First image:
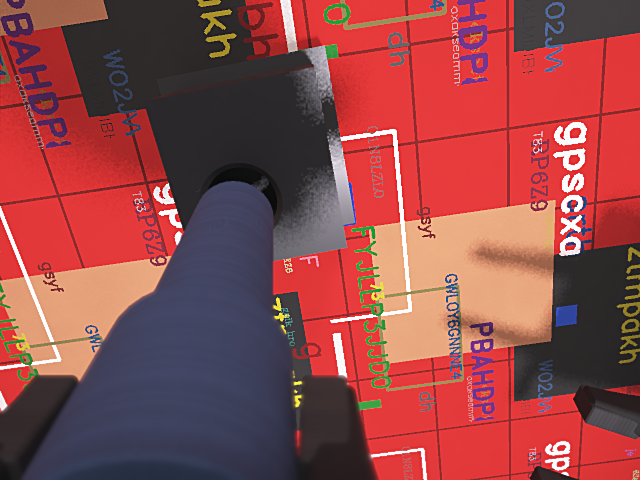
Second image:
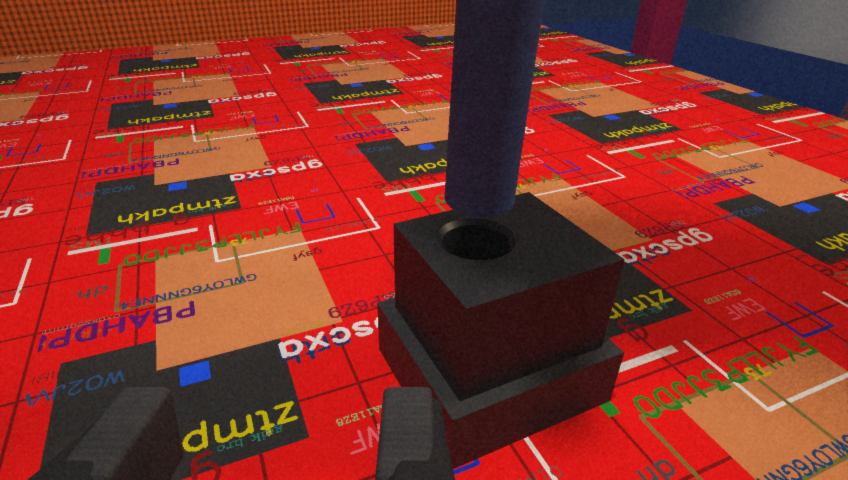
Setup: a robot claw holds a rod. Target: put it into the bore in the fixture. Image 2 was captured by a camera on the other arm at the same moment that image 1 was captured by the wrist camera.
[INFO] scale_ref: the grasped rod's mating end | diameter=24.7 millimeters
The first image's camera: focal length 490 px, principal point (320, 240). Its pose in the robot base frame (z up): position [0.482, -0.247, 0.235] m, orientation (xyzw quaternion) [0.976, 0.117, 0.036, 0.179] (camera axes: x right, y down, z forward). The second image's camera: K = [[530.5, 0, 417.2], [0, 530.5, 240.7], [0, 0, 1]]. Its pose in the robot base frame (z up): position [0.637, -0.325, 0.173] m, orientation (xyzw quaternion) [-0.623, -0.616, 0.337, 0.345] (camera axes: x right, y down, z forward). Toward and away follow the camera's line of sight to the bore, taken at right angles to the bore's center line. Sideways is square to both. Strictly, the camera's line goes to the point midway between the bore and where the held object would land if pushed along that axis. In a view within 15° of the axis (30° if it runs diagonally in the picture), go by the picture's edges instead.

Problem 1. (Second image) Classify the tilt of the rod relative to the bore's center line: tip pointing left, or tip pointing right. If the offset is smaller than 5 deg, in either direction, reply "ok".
ok
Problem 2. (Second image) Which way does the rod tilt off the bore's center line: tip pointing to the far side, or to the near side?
far side
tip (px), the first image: (234, 218)
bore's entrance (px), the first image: (241, 203)
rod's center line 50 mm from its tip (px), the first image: (218, 288)
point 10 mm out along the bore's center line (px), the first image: (237, 212)
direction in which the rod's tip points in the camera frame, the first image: [-0.09, -0.36, 0.93]
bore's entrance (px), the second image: (476, 237)
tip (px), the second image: (479, 198)
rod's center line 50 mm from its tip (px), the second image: (494, 54)
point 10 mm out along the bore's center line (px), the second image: (477, 214)
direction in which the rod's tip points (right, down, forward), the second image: [-0.02, 0.81, 0.58]
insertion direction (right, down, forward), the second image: [-0.01, 0.84, 0.54]
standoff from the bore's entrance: 16.4 mm
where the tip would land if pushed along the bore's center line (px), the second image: (476, 237)
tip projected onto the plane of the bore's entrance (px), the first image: (241, 203)
